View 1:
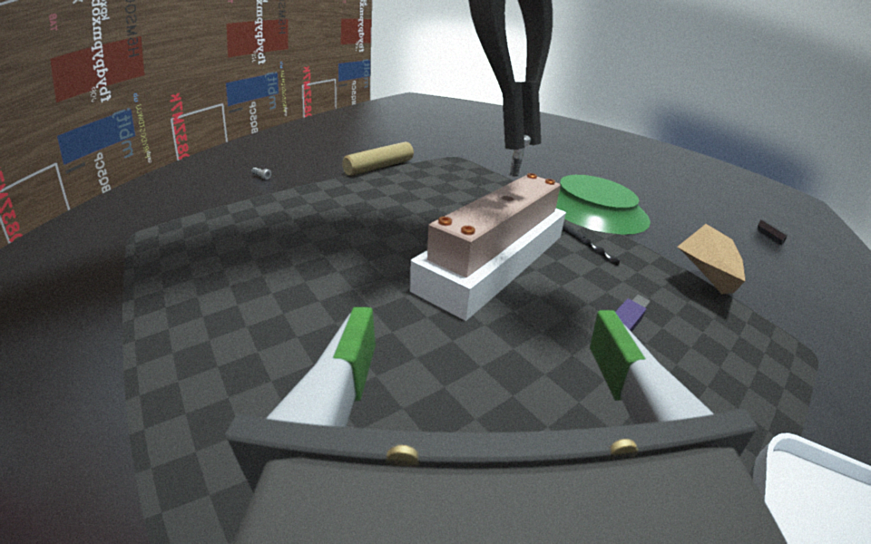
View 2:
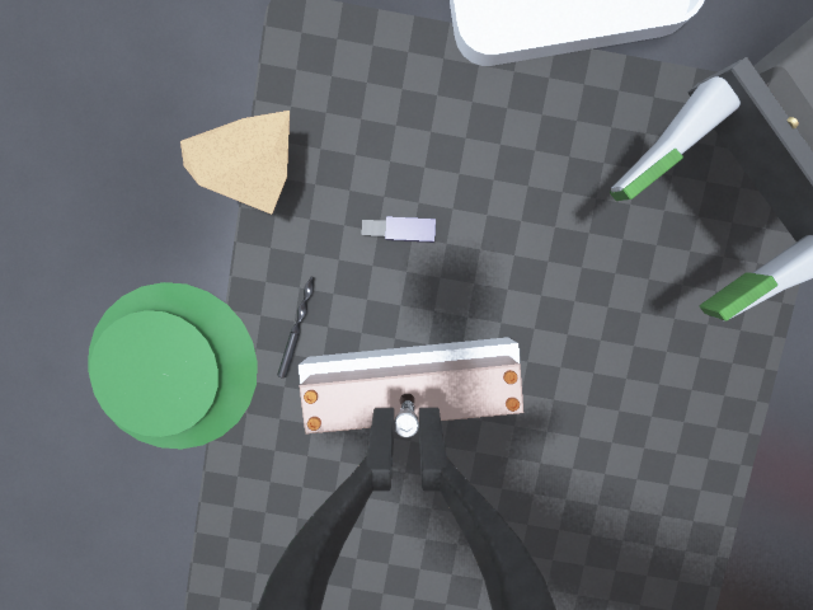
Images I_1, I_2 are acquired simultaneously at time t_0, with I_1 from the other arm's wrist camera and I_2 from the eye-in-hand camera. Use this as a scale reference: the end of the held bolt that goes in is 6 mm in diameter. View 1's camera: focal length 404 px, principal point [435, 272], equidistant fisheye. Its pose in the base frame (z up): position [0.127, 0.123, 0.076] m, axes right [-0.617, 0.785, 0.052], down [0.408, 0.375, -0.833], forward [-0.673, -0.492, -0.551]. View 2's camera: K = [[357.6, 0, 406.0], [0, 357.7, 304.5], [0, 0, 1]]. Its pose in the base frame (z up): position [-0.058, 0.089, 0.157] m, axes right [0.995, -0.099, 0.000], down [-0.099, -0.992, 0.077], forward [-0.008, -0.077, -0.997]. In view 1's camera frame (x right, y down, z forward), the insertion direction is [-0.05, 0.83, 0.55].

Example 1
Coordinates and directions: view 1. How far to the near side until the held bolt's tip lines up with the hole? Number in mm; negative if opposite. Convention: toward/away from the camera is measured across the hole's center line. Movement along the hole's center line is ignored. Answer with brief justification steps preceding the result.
View 1: leading end at [513, 175], hole at [507, 198]
View 2: leading end at [407, 407], hole at [407, 400]
Let g be the gap along the axis, d the offset away from view 1's camera, and s the offset to the right in view 1
s ≈ 1.6 mm
In view 1 it looks 12.9 mm out along the axis: 0.93 g + 0.37 d = 12.9
In view 2 it looks 0.3 mm across the axis (right is positive): -0.86 d - 0.52 s = 0.3
Solving: g = 14.4 mm, d = -1.3 mm
=> -1.3
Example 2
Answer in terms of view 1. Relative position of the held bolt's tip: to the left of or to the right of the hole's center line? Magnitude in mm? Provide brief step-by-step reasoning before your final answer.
Leading end at [513, 175], hole at [507, 198]
Gap along the axis ≈ 14.4 mm
Pushed straight in, it lands at [510, 199]
Its miss has a component of 2.9 px right
Scale that way ≈ 1.78 px/mm
Offset = 2.9 / 1.78 = 1.6 mm
=> 1.6 mm right
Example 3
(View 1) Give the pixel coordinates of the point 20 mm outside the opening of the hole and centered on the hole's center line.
[512, 164]
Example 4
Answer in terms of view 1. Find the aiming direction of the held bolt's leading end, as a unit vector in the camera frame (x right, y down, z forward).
[-0.12, 0.82, 0.56]
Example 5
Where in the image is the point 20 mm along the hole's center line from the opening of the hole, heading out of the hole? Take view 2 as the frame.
[407, 416]
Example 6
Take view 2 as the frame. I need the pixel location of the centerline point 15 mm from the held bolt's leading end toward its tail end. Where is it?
[406, 418]
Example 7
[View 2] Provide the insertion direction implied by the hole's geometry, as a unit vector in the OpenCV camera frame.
[0.00, -0.08, 1.00]
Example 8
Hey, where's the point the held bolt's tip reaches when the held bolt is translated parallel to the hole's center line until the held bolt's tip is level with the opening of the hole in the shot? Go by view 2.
[407, 396]
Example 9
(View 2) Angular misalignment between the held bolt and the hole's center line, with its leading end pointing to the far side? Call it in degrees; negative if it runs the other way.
3
